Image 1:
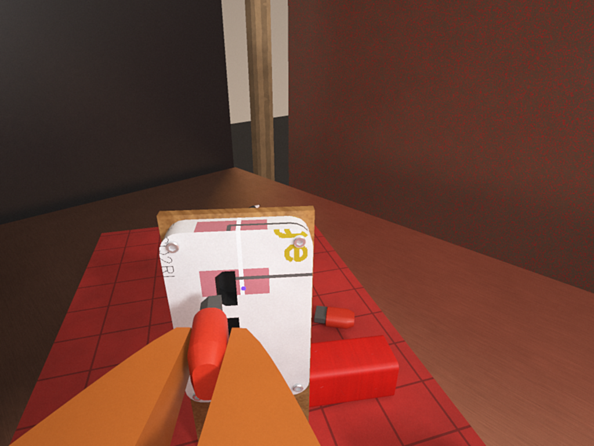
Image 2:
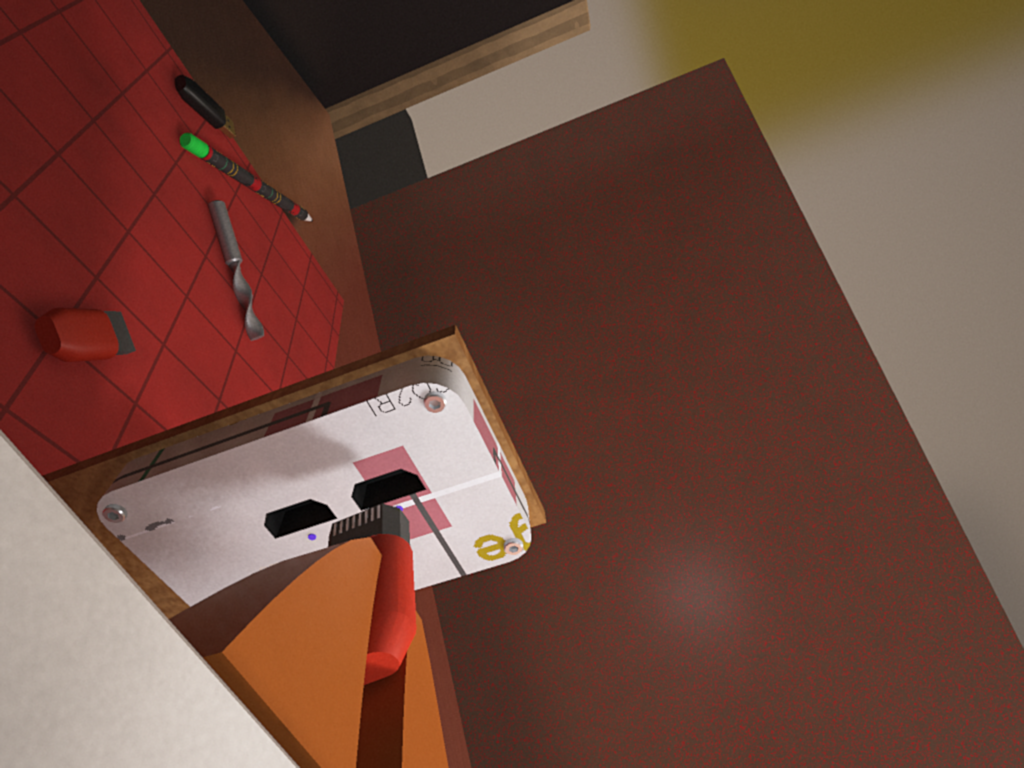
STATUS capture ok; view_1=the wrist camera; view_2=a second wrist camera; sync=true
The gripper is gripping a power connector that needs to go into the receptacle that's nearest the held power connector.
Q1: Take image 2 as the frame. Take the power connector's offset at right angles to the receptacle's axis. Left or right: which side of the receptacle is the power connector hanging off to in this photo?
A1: left

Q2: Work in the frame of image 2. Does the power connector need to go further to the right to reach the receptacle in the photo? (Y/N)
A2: Y

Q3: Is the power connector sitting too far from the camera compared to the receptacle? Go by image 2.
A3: No

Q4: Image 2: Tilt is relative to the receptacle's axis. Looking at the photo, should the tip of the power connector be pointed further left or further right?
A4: It should be pointed further right.
